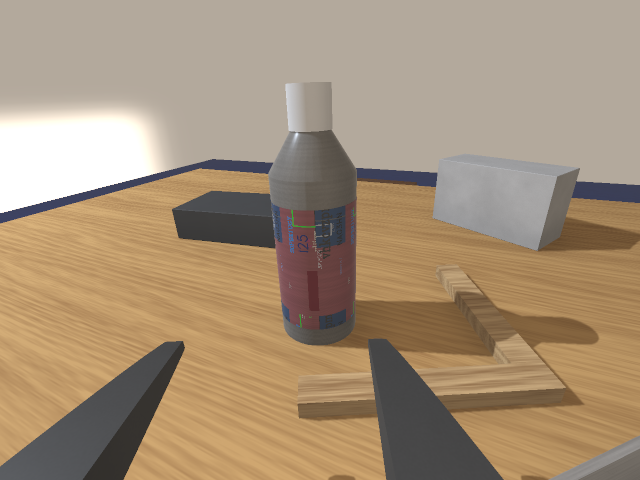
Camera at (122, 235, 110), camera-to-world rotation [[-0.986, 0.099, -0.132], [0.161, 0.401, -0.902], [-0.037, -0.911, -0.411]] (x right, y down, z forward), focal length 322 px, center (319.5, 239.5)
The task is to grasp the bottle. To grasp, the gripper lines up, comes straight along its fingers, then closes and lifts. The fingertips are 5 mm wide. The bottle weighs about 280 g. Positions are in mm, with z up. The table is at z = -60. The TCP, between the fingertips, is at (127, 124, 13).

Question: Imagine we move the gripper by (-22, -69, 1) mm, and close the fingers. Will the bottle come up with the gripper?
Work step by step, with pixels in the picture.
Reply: Open fingertips: (242, 262) and (368, 260)
Their height above the table: 75 mm
Way in: clear.
Between the pads: nothing. They close 7 mm short of it.
Answer: No.
